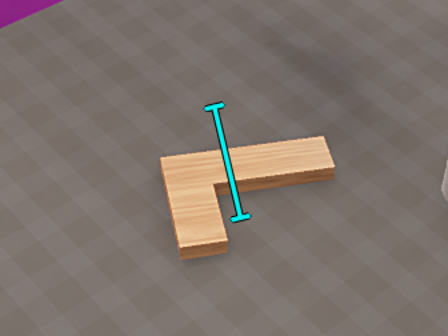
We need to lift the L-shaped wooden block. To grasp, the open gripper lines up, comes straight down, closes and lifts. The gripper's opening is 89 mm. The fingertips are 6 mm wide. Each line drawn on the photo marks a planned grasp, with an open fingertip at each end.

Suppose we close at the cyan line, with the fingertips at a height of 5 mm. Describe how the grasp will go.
It's held firmly, and lifts cleanly.
